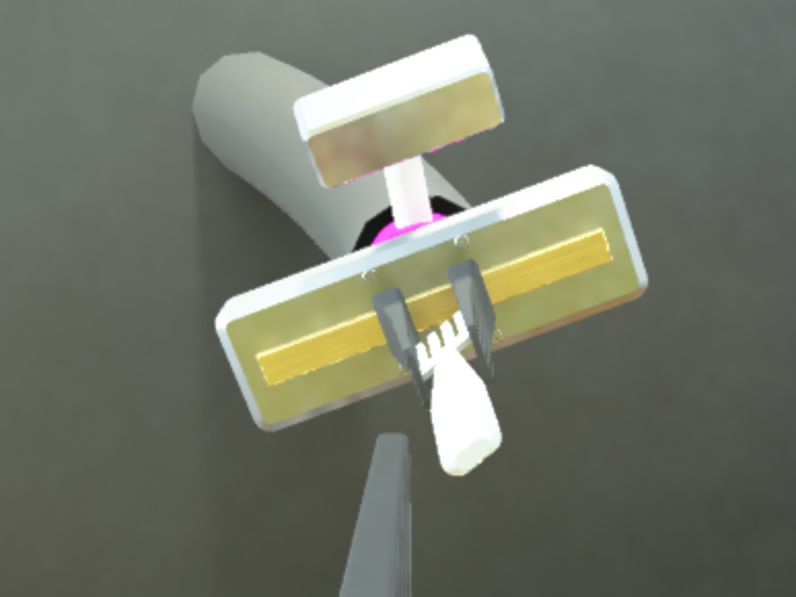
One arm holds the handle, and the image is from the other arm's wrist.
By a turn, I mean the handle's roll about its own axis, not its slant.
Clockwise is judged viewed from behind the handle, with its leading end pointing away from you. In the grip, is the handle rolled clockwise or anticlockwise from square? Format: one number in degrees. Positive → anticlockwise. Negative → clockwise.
-20
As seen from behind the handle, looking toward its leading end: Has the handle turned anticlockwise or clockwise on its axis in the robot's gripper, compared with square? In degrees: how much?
20° clockwise
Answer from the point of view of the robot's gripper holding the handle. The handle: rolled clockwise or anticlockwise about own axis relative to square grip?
clockwise
